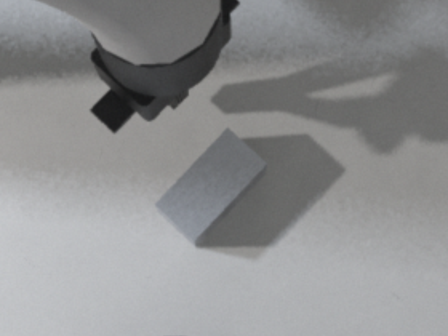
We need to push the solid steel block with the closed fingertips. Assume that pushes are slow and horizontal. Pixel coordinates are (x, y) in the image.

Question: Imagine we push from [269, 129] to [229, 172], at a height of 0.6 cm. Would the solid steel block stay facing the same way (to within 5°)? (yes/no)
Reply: yes
